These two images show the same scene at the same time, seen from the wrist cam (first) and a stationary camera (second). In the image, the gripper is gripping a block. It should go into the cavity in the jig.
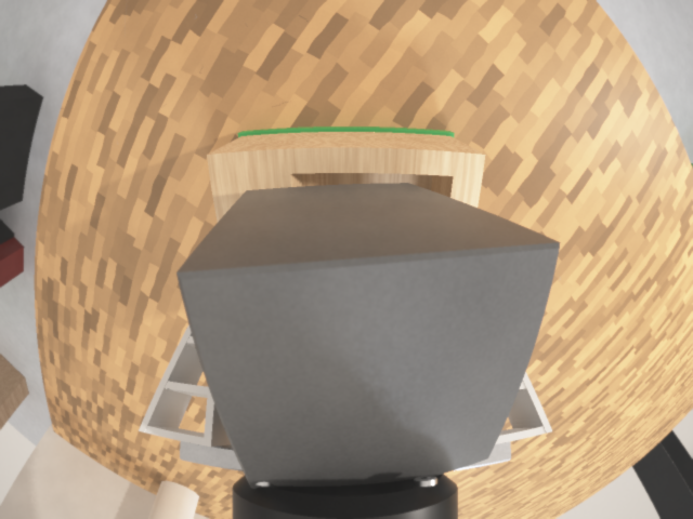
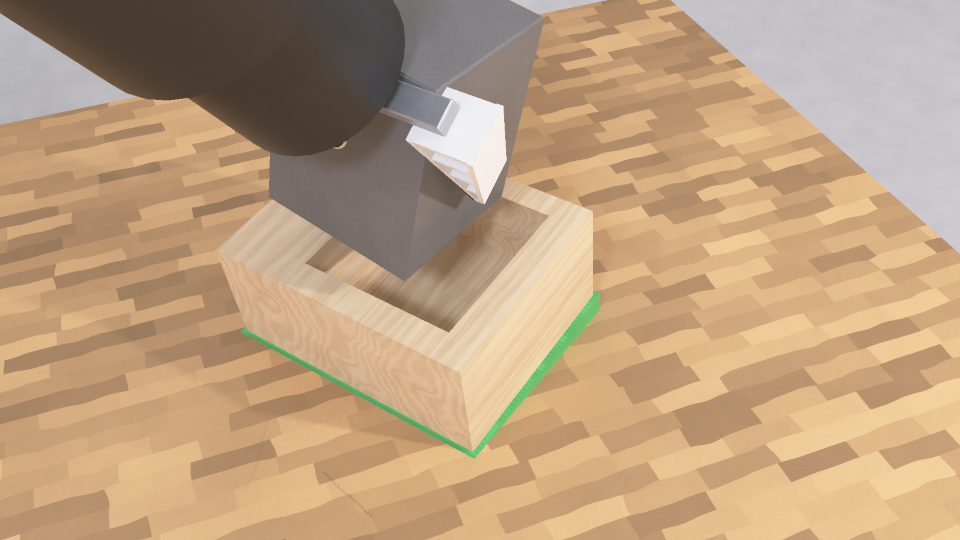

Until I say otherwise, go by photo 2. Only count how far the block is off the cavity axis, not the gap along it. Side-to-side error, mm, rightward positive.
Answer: -11.1 mm

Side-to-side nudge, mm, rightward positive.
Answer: 11.1 mm

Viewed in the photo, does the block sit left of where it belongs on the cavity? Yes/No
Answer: Yes

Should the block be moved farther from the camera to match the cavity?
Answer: No

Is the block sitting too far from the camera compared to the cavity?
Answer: Yes

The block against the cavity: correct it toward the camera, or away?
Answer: toward the camera

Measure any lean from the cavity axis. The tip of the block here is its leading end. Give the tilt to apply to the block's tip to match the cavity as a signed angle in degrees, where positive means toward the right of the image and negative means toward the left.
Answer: +14°
